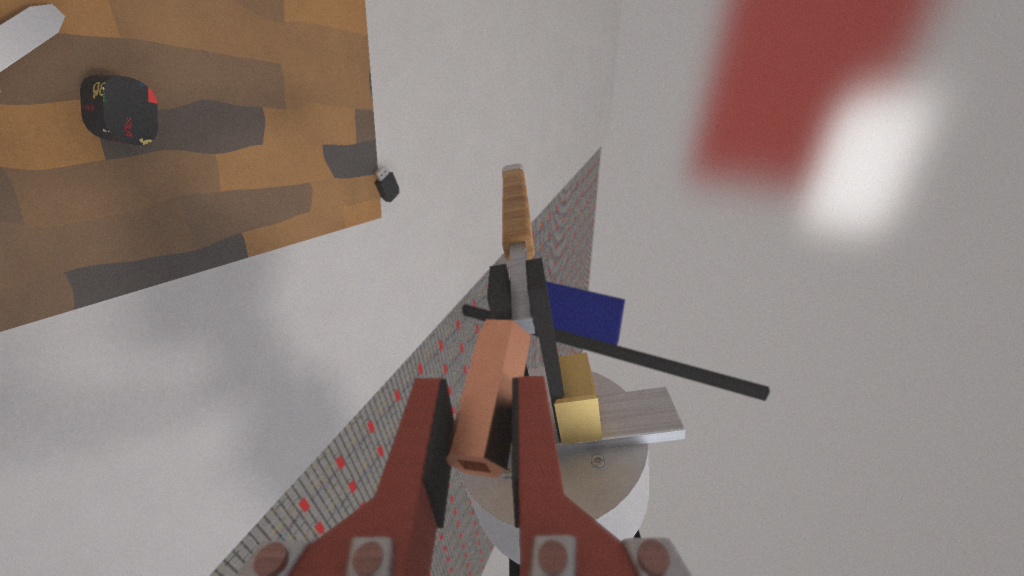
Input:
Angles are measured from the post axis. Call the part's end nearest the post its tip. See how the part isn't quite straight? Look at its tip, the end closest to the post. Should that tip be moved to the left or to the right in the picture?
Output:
Left
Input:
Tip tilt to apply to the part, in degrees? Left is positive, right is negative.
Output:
+11°
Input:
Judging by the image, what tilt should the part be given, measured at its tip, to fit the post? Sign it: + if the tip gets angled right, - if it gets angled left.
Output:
-11°
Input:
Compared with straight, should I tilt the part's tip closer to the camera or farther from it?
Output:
Farther from the camera.
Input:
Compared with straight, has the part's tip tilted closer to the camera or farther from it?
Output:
Closer to the camera.
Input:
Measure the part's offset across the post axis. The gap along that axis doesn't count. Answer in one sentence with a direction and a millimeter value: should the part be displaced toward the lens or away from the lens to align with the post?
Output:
It should be displaced 3 mm away from the lens.
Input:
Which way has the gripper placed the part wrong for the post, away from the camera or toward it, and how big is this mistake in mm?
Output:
Toward the camera, 3 mm.
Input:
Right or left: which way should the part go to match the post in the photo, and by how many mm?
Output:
Right, 5 mm
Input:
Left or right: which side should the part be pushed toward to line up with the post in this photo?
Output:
right
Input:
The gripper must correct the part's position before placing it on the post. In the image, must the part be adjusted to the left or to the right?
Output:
To the right
